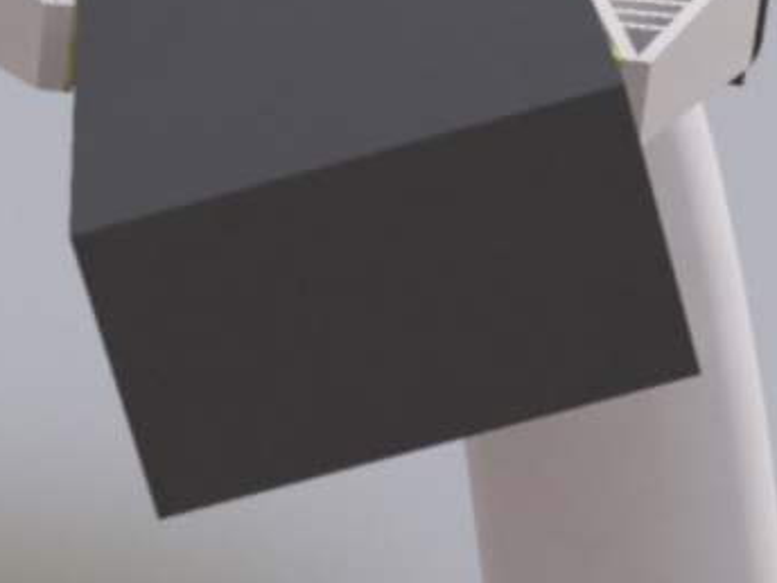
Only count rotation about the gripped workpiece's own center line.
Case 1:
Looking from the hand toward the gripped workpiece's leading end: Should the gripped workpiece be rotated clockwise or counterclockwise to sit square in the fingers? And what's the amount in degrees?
Counterclockwise, 22°
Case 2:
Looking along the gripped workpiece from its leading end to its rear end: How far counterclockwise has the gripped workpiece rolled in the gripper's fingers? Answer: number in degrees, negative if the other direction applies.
22
